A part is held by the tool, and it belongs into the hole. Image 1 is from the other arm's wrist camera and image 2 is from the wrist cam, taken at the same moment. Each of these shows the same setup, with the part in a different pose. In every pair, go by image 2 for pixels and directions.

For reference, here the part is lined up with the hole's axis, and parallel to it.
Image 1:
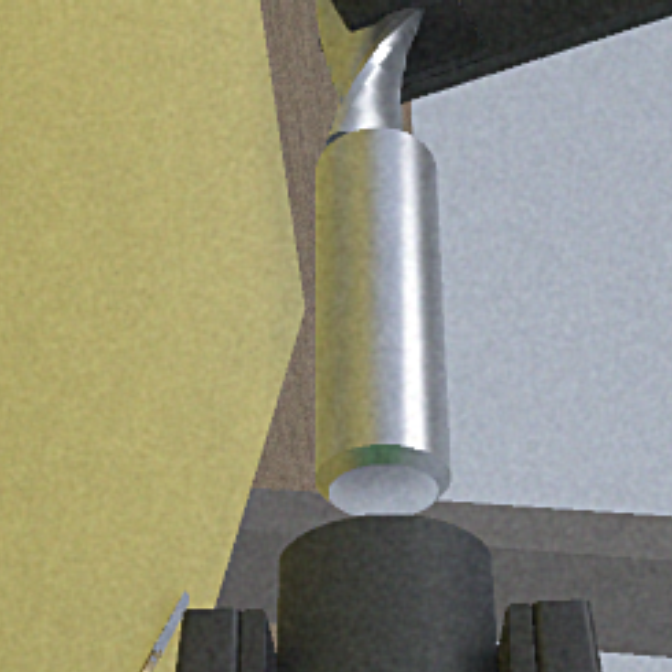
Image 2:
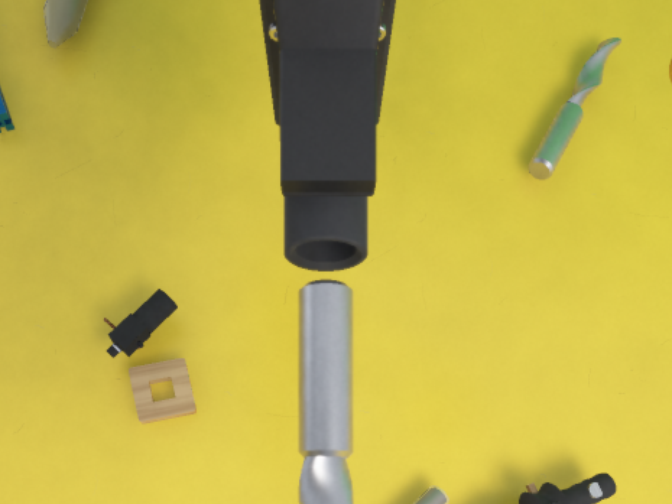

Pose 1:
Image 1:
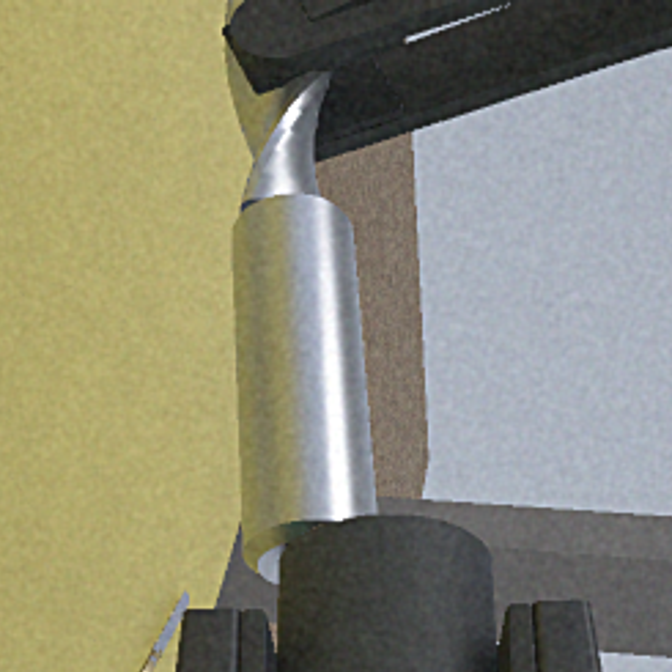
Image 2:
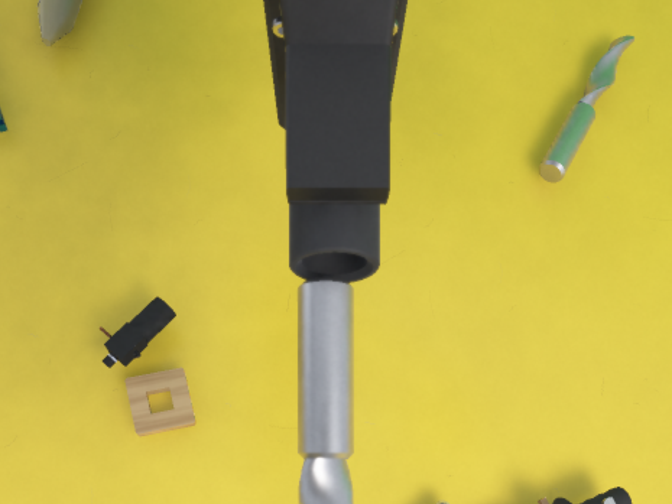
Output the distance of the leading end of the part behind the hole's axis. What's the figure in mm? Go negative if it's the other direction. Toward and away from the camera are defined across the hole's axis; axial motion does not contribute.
6.7
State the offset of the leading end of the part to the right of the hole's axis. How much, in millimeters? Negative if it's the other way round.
-1.9
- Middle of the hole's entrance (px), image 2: (334, 268)

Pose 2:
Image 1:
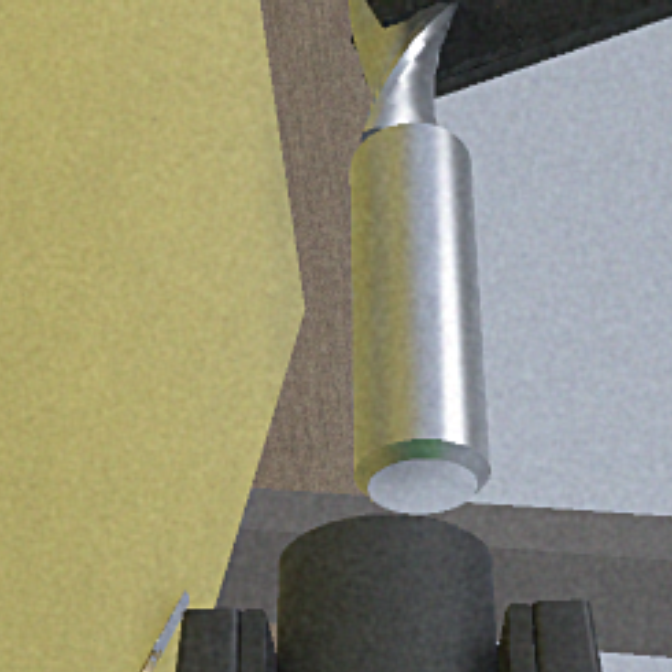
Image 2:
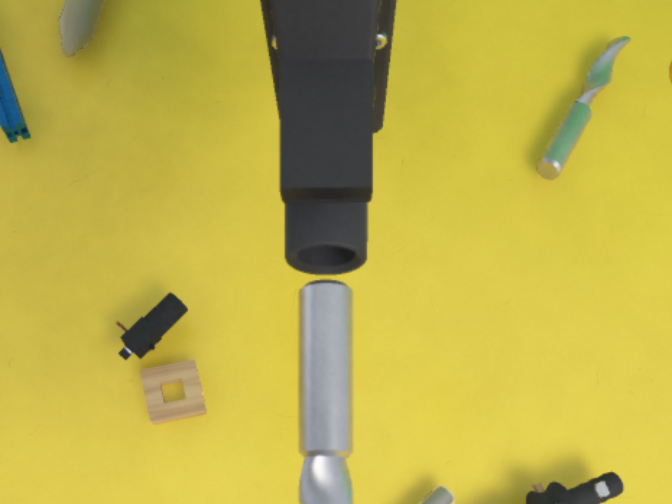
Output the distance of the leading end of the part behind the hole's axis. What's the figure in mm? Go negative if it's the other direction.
-3.7
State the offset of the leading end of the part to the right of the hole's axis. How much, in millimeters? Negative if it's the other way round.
0.0
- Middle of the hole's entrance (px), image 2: (325, 260)

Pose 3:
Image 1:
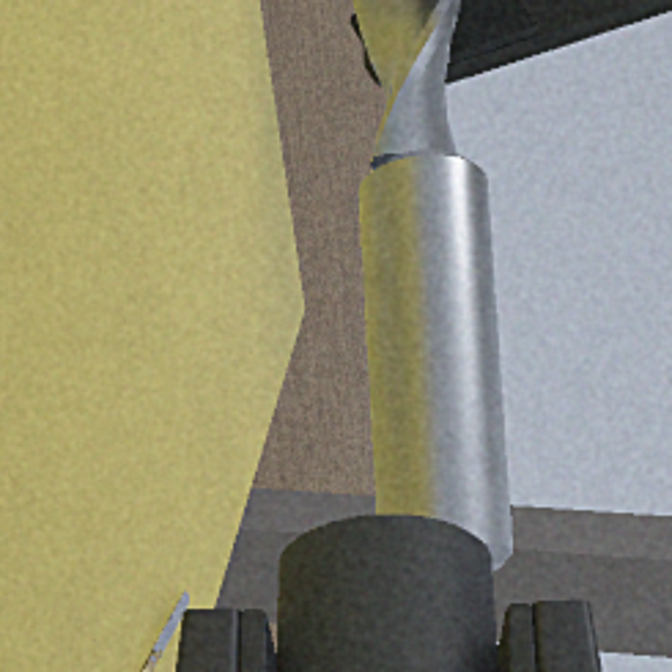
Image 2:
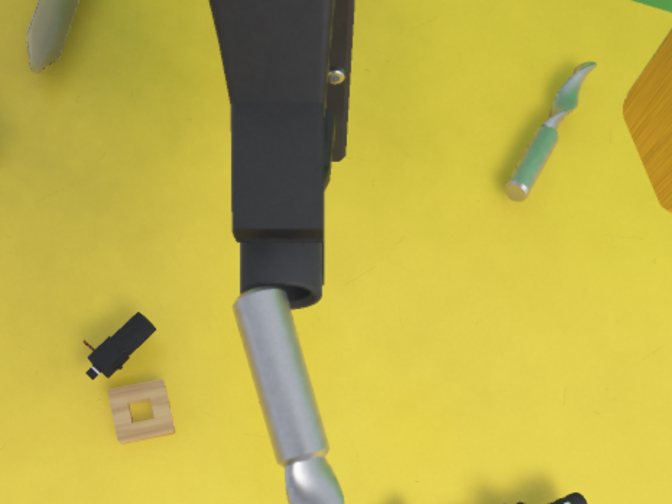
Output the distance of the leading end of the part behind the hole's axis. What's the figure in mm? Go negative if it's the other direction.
-5.4
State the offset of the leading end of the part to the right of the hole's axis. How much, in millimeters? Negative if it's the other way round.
-5.5
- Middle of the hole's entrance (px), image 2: (281, 297)

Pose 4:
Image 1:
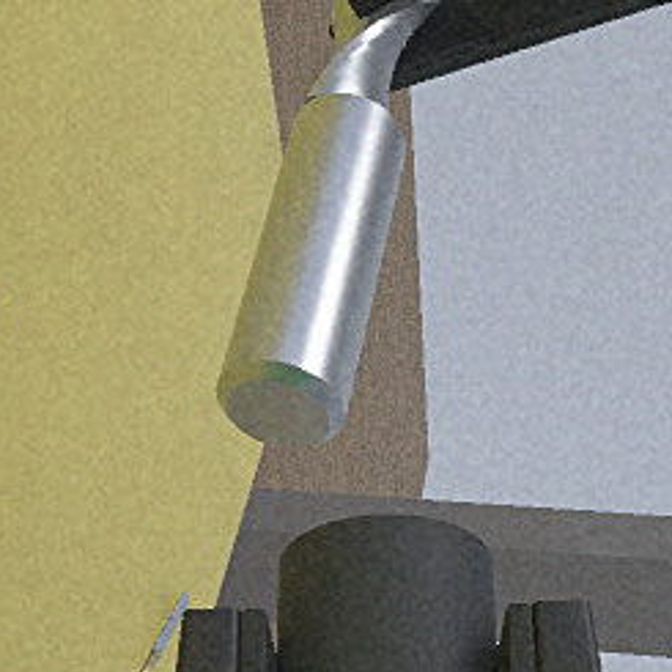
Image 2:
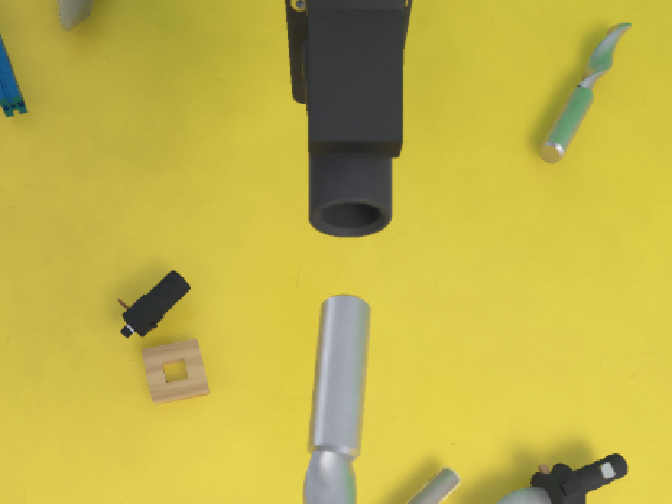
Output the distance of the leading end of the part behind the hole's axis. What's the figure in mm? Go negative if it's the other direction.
10.0
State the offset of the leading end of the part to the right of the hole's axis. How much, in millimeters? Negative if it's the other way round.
-0.9
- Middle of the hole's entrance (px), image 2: (350, 220)
